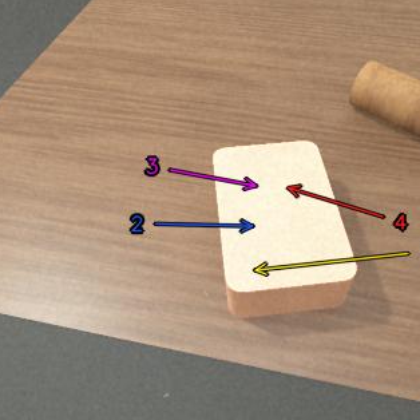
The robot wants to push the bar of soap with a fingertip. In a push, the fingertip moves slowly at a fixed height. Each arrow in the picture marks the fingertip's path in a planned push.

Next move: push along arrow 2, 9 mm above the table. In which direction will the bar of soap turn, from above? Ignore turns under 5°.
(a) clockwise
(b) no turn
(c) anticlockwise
b
